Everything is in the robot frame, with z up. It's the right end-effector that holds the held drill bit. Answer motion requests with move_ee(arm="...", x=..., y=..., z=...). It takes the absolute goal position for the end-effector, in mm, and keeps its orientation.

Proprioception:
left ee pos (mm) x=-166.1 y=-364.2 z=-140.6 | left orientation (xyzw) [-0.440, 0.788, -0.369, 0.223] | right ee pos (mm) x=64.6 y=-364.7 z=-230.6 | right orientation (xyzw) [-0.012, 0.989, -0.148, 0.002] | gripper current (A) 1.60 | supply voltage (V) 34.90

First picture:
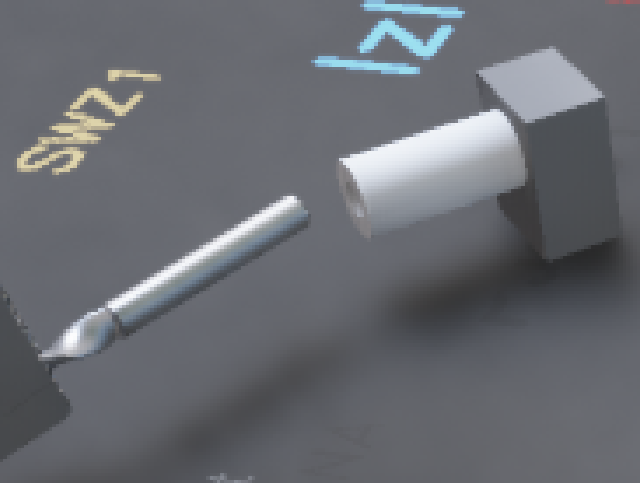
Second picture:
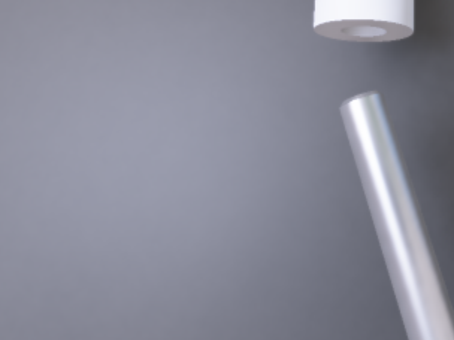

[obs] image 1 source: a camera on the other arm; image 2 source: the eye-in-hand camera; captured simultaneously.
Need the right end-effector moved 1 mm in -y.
move_ee(arm="right", x=64.6, y=-365.7, z=-230.6)
